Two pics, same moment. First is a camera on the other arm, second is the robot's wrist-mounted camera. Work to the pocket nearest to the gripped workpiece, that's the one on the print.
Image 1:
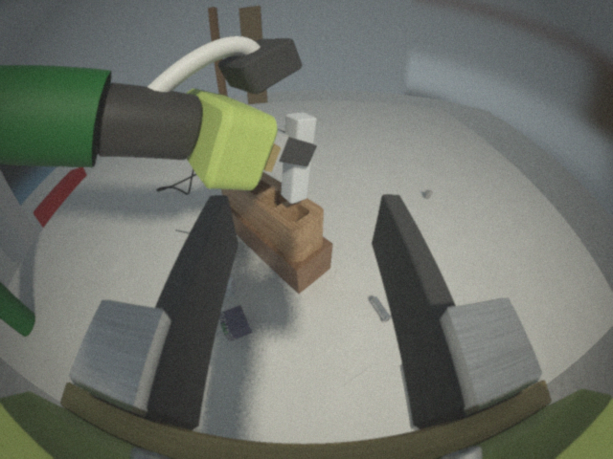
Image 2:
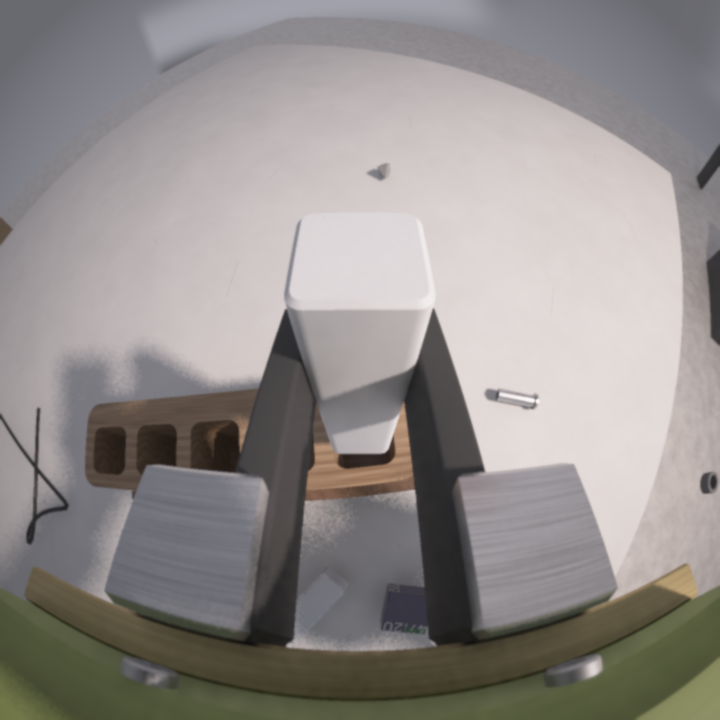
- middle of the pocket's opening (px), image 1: (294, 211)
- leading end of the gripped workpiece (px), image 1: (293, 196)
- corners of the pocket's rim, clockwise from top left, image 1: (277, 211), (295, 201), (311, 211), (293, 223)
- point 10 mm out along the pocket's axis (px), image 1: (294, 204)
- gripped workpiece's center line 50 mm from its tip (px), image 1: (297, 152)
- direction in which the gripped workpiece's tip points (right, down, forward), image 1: [-0.10, 0.73, 0.67]
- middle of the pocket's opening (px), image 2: (362, 436)
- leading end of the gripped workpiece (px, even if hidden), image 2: (360, 427)
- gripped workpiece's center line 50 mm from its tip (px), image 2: (359, 364)
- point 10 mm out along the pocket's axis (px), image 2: (361, 432)
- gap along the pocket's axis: 21 mm
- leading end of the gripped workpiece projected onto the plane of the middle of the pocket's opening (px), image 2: (362, 435)
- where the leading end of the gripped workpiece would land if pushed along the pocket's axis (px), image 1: (294, 211)
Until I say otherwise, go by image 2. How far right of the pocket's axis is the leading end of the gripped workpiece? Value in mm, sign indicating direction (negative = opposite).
0
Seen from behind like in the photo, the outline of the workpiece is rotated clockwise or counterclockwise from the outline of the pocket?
clockwise
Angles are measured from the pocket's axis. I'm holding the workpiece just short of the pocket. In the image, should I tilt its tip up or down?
Up
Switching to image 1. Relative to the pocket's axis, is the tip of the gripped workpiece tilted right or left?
left
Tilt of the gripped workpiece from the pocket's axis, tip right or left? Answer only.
left
